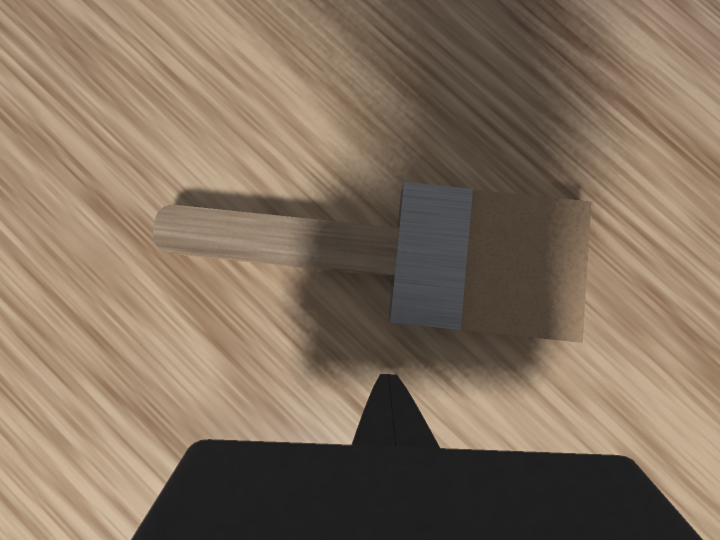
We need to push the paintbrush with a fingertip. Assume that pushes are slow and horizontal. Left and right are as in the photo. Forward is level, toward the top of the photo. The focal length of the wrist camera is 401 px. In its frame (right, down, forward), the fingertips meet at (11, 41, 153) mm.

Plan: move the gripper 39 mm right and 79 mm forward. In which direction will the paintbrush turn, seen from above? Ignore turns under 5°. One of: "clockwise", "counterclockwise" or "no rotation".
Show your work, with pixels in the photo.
The push goes from (388, 378) to (484, 176).
In the photo, it goes mostly up.
The center of mass is at (412, 255).
The push's line passes right of the center of mass.
Pushing up, right of the center of mass, turns it counterclockwise.
Answer: counterclockwise

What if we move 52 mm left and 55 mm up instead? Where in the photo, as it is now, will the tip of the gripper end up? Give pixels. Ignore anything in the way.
(190, 420)
